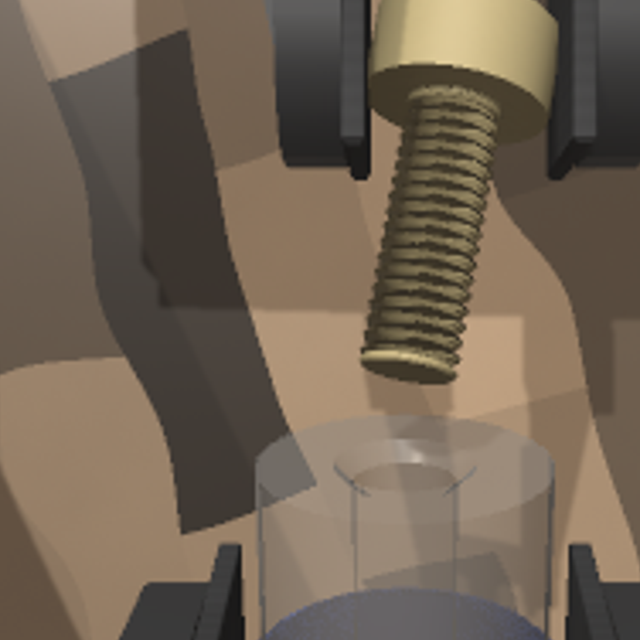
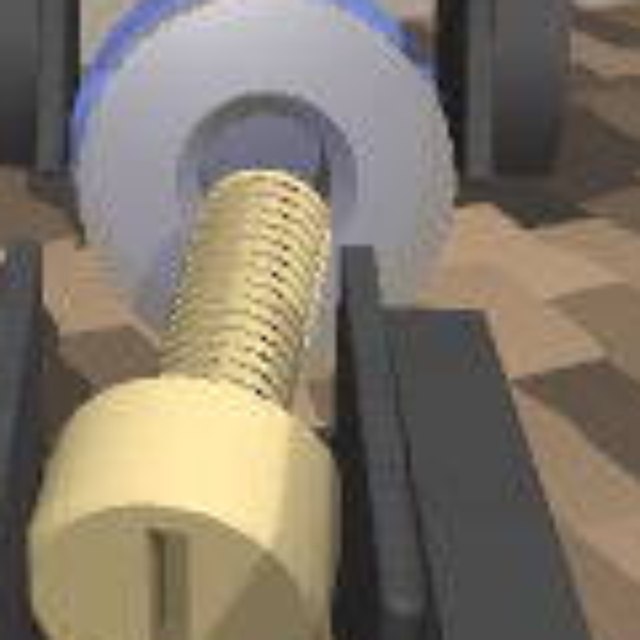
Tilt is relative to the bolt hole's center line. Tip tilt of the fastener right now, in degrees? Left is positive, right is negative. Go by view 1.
+10°

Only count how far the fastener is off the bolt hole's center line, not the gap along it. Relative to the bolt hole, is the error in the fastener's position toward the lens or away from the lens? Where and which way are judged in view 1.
Away from the lens

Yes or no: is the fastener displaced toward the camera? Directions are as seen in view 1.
No

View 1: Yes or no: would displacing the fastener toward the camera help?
Yes

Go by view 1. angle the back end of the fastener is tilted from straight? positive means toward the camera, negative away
-31°
